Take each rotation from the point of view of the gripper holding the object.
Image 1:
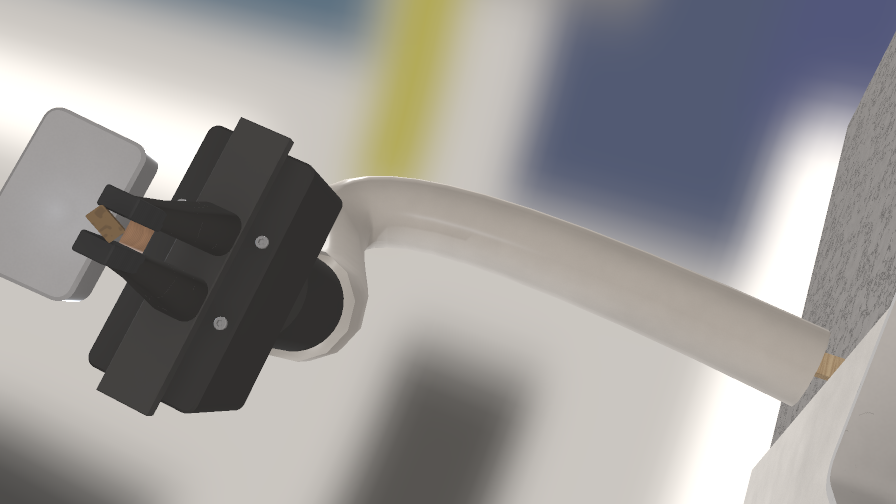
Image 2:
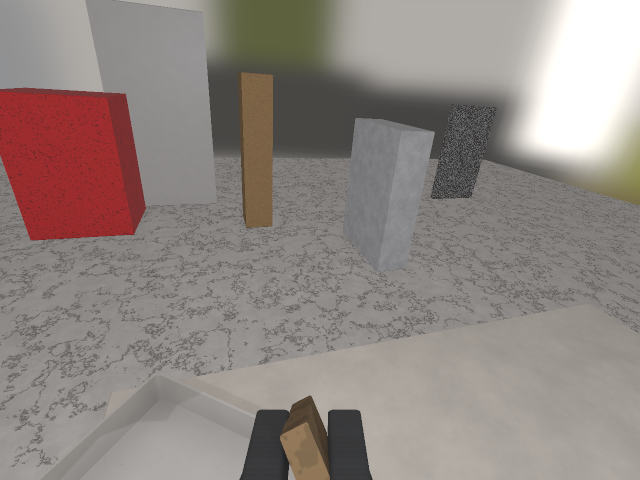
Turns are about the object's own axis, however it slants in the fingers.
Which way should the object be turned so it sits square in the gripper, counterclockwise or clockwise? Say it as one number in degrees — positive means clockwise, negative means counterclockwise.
25.1
